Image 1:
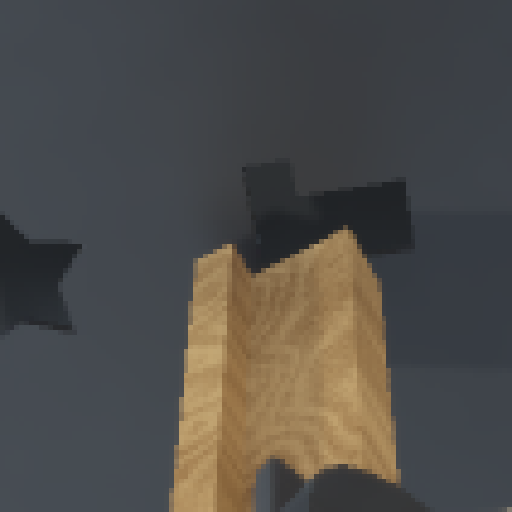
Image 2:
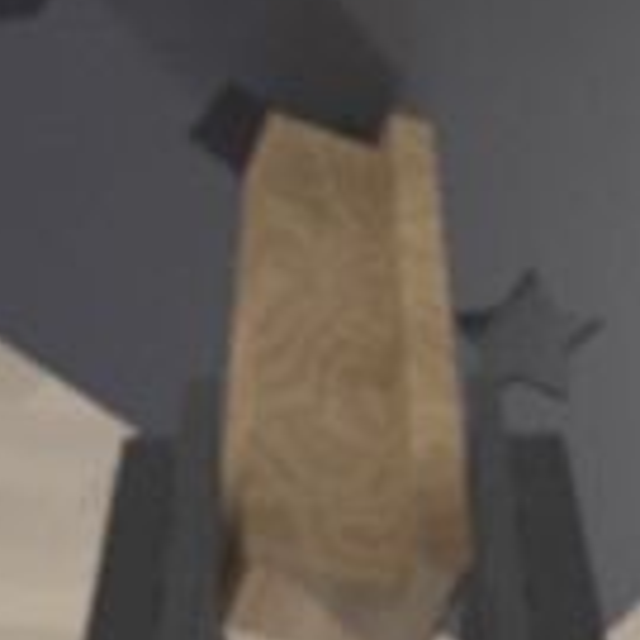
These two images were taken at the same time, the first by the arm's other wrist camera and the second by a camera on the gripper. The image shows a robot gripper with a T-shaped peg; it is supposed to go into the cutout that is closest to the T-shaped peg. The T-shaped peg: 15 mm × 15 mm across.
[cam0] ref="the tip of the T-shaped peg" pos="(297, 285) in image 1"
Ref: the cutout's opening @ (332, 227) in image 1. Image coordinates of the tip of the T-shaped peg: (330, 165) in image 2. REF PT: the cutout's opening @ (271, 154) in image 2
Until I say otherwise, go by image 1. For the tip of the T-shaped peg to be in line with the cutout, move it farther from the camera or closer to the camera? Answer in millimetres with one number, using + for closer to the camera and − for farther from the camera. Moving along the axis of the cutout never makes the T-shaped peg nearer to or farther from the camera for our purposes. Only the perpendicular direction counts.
4.6
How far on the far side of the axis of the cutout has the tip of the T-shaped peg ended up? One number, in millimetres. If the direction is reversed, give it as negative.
4.6
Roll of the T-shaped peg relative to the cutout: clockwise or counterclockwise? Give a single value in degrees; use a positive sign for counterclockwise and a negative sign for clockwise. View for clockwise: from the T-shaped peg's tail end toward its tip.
18
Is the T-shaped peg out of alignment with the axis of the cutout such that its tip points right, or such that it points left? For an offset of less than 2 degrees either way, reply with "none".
none
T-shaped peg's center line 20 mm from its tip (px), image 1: (298, 368)
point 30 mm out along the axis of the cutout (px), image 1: (338, 349)
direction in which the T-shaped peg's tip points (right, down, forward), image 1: [-0.01, -0.52, 0.85]
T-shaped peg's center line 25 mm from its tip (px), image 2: (330, 279)
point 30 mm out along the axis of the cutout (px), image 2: (263, 290)
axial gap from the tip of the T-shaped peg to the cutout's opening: 3.8 mm
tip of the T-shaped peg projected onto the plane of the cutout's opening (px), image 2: (330, 150)
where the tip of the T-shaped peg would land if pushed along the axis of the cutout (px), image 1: (297, 271)
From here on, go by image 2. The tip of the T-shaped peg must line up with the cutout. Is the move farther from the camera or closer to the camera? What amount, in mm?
0.7 mm farther
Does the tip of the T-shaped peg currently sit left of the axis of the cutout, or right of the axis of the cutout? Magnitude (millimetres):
5.9 mm right
